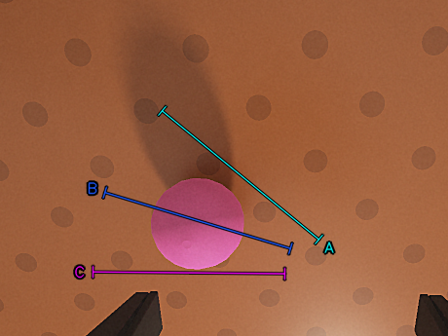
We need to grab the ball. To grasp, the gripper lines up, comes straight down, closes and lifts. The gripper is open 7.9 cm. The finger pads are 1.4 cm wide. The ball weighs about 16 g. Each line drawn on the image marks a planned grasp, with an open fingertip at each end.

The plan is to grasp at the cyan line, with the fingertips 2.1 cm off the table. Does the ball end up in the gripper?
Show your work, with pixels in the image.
Open fingertips: [162, 110] and [318, 239]
Way in: clear.
Between the pads: nothing. They close 0.3 cm to the side of it.
Answer: No
